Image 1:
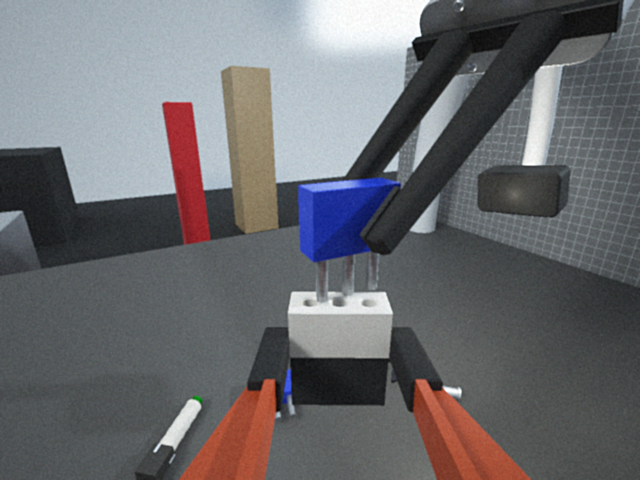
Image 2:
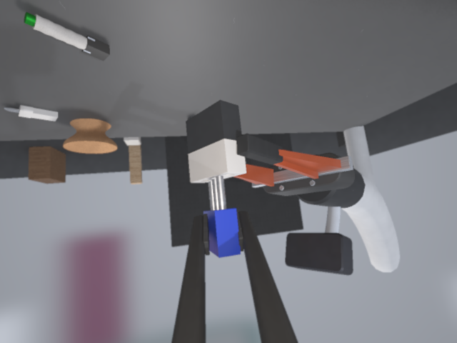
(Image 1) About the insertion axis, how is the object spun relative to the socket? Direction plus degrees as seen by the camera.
CCW 26°

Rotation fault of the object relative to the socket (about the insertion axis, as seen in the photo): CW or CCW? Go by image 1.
CCW

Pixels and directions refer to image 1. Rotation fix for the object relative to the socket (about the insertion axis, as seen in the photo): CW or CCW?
CW

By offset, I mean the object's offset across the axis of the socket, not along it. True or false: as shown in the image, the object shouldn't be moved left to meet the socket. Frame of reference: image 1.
False

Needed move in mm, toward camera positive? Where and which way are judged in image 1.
5 mm

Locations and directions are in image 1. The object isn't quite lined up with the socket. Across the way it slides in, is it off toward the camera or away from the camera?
away

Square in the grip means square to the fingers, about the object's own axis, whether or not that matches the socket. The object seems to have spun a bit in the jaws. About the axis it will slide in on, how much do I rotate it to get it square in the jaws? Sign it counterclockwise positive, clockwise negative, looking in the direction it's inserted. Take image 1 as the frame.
14°
